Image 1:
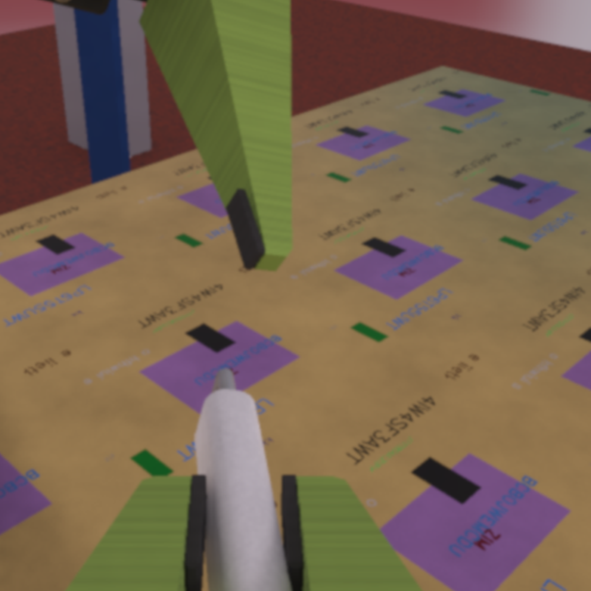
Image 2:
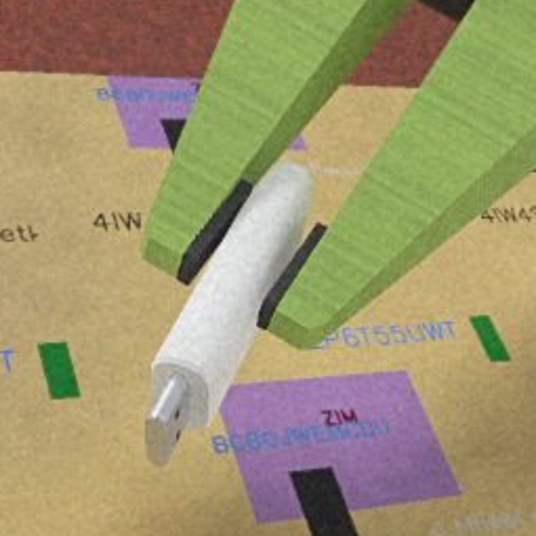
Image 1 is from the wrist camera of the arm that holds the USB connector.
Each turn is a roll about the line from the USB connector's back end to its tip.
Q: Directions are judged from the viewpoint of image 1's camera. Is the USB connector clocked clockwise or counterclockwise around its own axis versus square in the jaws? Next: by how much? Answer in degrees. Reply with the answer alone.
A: Clockwise, 14°

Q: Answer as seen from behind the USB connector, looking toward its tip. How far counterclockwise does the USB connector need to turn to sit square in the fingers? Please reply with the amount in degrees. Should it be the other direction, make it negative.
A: 14

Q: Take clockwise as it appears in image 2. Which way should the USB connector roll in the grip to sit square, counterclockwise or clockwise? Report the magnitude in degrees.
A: Clockwise, 14°
